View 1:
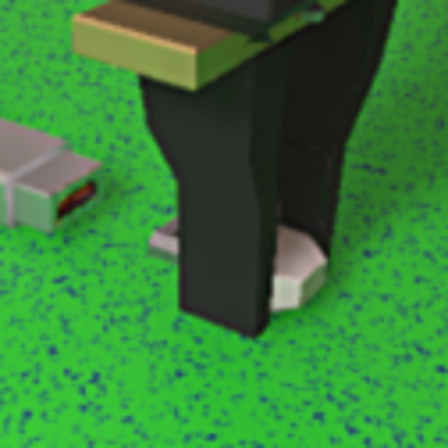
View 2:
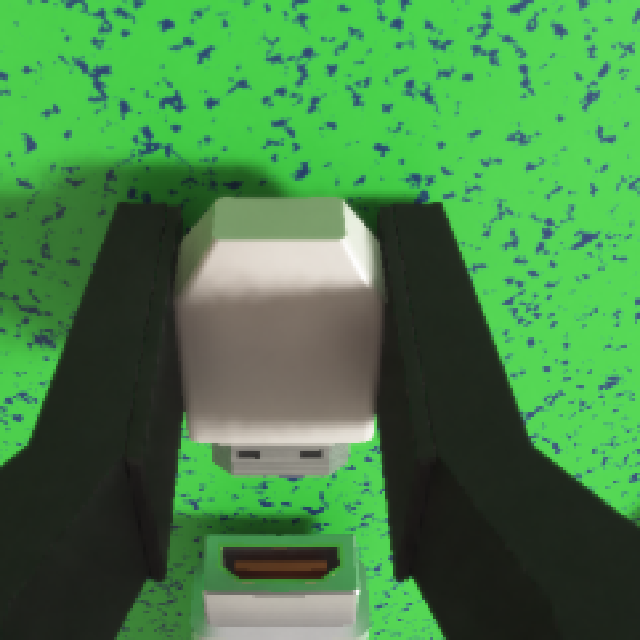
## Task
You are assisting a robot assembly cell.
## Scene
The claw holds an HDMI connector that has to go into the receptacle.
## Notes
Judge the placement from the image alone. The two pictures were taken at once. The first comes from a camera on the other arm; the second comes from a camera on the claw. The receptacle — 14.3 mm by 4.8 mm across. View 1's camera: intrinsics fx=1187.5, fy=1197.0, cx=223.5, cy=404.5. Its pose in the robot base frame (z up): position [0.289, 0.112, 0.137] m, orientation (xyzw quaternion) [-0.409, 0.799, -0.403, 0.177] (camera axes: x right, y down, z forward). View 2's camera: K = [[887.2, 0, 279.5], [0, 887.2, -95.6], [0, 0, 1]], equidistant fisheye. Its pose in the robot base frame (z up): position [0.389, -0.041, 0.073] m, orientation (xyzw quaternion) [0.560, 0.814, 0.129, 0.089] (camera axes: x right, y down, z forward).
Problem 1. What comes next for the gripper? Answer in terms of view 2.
It's lined up and straight, so slide it straight in.
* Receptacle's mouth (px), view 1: x=78, y=198
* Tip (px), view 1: x=166, y=231
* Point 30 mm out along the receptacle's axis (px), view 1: x=196, y=241
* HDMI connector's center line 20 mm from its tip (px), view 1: x=250, y=260
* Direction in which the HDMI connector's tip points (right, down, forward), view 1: [-0.85, -0.35, 0.40]
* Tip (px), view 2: x=280, y=461
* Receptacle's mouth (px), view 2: x=280, y=563
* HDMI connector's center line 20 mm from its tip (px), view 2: x=280, y=336
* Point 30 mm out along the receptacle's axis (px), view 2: x=280, y=421
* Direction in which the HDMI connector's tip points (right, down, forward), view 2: [0.00, 0.95, 0.32]
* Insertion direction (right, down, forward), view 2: [0.00, 0.95, 0.31]
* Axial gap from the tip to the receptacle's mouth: 0.0229 m
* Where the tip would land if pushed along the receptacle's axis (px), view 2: x=280, y=562
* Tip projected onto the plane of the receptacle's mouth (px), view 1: x=78, y=198
